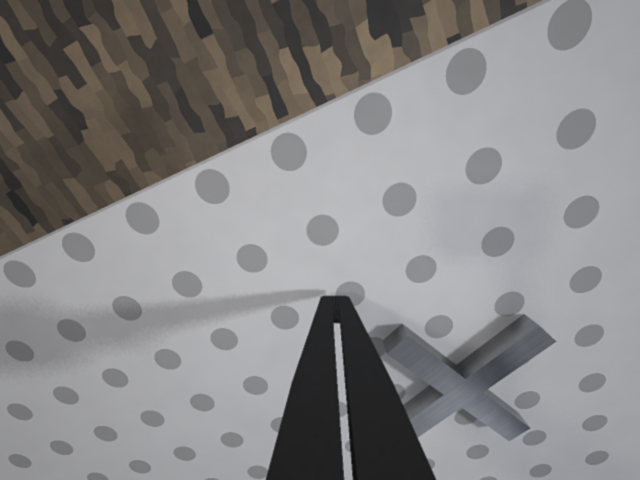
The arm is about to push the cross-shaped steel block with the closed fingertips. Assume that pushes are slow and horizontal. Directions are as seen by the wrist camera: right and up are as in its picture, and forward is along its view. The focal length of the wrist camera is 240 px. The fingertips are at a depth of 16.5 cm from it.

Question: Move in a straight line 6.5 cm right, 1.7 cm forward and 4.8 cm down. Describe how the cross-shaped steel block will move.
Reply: It slides along with almost no turn.
